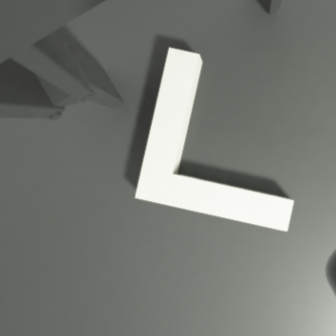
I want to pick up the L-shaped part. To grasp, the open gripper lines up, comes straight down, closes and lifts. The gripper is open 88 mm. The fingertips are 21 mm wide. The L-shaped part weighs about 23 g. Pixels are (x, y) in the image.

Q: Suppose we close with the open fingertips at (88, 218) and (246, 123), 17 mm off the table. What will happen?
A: A finger catches its edge, and pushes it aside.
